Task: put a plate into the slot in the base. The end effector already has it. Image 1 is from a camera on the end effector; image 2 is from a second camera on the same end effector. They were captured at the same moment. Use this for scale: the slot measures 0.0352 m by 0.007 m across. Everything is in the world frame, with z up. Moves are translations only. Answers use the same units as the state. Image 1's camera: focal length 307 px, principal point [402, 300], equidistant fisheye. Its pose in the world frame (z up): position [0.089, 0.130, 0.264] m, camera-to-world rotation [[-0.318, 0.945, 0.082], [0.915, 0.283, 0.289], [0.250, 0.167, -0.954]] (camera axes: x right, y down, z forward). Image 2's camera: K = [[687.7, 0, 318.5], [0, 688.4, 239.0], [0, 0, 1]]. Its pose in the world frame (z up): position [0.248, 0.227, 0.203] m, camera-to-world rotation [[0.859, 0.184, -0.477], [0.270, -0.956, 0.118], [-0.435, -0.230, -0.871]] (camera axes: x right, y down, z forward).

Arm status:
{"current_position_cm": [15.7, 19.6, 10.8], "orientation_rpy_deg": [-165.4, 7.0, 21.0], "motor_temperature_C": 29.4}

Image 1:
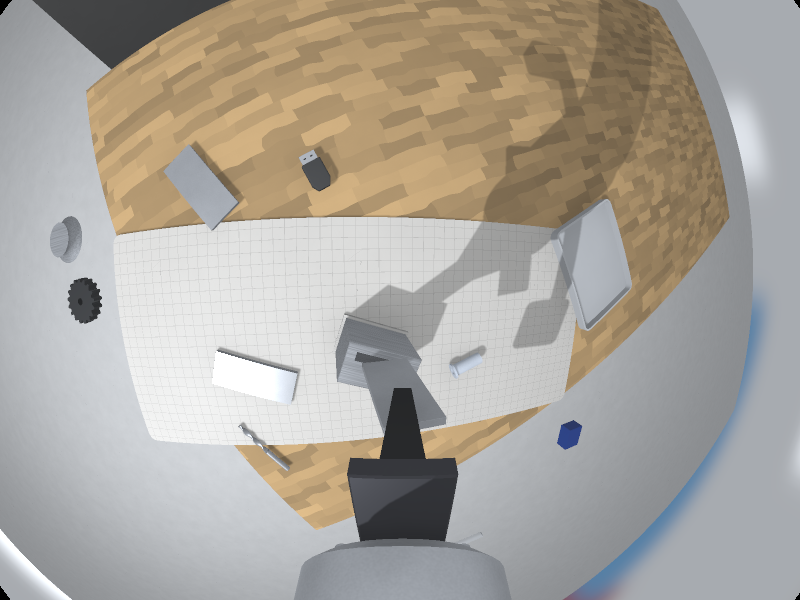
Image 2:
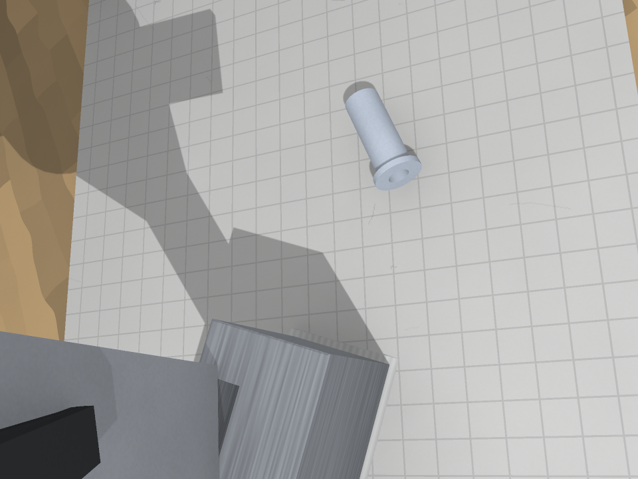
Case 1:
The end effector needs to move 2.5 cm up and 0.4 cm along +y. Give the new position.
[15.7, 20.0, 13.3]
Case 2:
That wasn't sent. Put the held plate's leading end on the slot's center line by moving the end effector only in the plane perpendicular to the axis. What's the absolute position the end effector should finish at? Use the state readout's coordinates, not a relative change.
[15.7, 19.2, 10.8]
